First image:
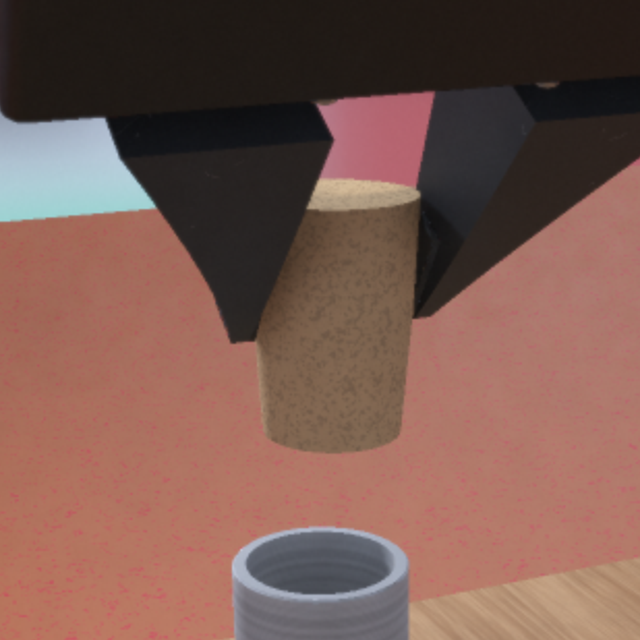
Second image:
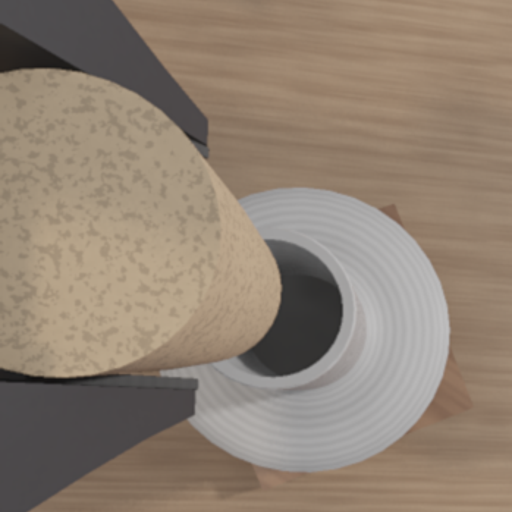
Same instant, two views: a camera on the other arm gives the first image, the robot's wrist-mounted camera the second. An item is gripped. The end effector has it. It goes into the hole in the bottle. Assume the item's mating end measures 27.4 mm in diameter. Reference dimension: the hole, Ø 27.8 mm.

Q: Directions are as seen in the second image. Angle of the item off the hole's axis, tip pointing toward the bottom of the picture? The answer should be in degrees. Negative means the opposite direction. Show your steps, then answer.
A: Tip at (200, 286)
30 mm back along its center line: (114, 248)
If it were straight, that would be at (119, 245)
The difference has a component of 3.4 px toward the bottom of the picture
At about 8.9 px/mm, that's 3.4 / 8.9 = 0.4 mm
Its back end leans asin(0.4 / 30) = 1° that way, so its tip points toward the top of the picture
Final answer: -1
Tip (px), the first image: (331, 428)
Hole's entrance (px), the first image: (320, 561)
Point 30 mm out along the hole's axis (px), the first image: (317, 407)
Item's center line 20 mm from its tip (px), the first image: (332, 319)
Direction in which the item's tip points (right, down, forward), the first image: [0.01, 0.96, 0.29]
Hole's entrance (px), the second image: (271, 308)
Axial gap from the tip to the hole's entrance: 27.7 mm
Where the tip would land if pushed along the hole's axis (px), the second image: (242, 308)
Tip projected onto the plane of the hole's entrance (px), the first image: (333, 572)
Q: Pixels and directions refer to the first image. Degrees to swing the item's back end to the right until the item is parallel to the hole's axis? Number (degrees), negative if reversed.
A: -1
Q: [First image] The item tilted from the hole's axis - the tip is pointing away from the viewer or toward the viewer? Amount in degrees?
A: 1° away
